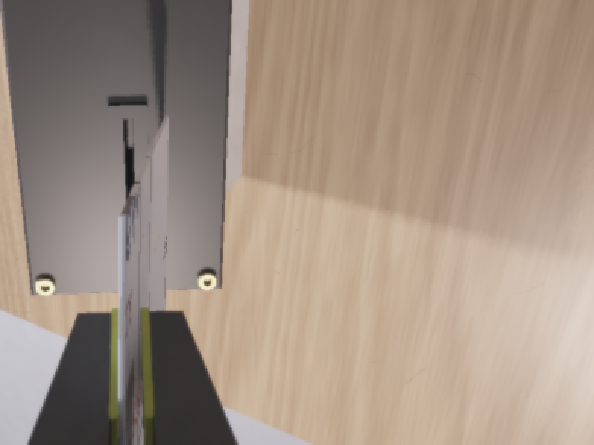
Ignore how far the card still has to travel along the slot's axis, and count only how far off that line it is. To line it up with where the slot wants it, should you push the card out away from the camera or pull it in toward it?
Push out
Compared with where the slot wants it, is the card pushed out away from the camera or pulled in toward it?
Pulled in
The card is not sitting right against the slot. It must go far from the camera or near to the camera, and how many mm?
Far from the camera, by 12.1 mm.
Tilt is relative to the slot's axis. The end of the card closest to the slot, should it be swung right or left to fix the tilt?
It should be swung left.
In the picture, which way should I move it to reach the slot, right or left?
left
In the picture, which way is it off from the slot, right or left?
right
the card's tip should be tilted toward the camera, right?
yes
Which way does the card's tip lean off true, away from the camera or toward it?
Away
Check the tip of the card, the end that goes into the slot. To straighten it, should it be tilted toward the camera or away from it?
Toward the camera
